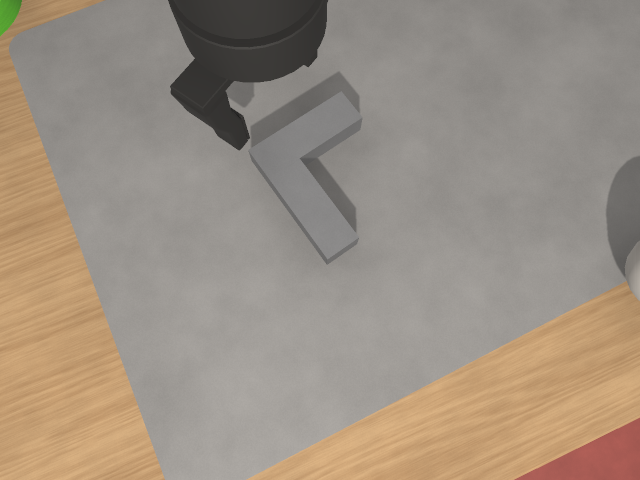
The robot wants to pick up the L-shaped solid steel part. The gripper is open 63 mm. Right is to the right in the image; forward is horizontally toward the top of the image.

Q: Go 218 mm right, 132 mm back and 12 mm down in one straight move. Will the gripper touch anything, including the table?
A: Yes.
